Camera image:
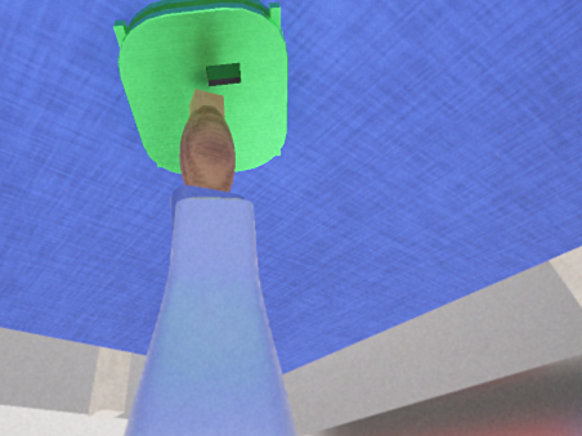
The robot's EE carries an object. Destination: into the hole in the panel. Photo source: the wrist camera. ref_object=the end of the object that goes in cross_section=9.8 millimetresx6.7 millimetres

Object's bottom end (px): (206, 99)
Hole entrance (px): (223, 74)
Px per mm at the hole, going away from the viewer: 2.6
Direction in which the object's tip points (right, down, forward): [-0.05, -0.72, 0.70]
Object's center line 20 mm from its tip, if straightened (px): (207, 140)
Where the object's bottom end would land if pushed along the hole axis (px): (206, 89)
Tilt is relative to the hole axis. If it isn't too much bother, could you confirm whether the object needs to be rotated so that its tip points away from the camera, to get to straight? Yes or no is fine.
Yes
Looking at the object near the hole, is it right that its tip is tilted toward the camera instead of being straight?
Yes
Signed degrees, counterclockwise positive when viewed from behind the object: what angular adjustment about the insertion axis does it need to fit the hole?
+25
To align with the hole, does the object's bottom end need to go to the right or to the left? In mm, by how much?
6 mm right
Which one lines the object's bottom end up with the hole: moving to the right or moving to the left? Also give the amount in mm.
6 mm right
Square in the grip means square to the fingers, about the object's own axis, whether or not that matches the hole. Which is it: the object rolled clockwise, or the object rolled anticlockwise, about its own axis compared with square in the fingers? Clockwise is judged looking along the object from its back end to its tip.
Clockwise
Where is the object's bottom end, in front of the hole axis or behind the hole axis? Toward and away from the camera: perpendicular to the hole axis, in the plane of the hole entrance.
Behind
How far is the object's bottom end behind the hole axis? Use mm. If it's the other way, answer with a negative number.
+6
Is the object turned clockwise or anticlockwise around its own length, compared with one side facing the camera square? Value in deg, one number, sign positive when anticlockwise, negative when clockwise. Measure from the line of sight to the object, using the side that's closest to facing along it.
-18
